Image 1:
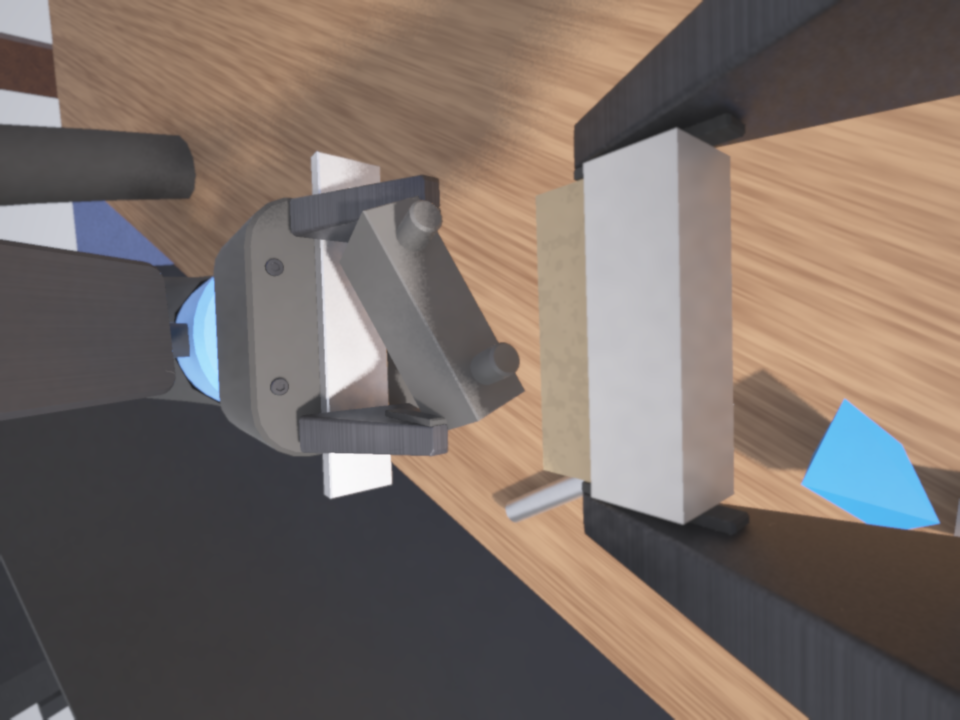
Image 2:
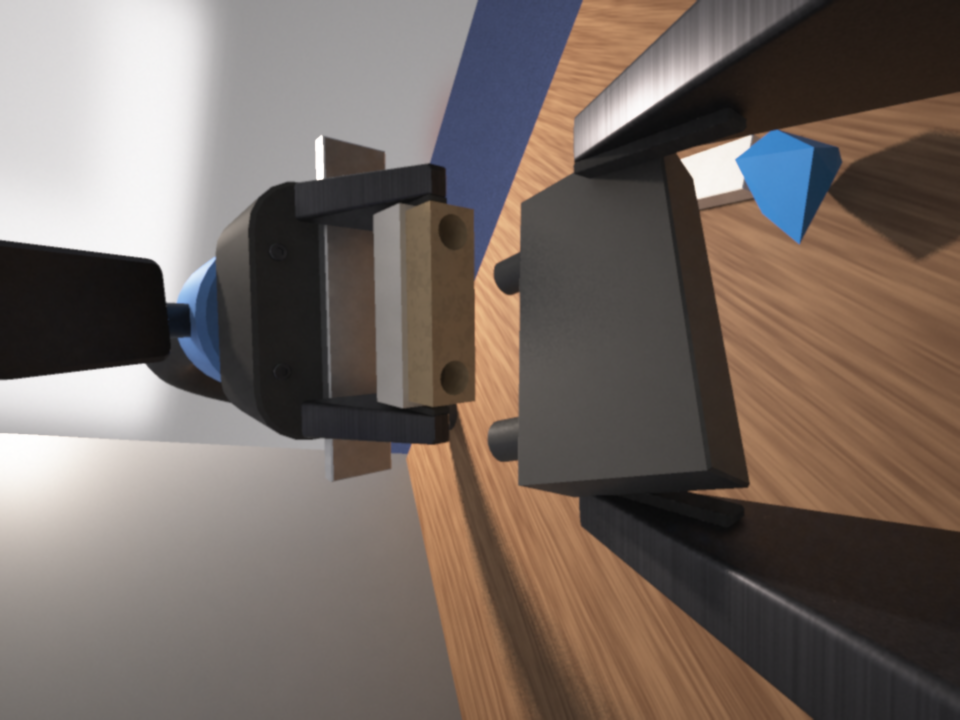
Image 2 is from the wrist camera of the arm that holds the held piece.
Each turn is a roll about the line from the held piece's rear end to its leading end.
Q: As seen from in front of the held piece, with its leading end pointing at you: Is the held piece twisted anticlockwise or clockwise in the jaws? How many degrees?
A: 23° anticlockwise
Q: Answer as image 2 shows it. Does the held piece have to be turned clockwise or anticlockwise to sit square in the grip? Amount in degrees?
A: 23° anticlockwise
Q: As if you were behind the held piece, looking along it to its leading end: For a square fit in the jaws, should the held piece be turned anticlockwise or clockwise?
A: Anticlockwise
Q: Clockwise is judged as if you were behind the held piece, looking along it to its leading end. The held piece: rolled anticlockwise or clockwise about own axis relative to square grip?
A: Clockwise
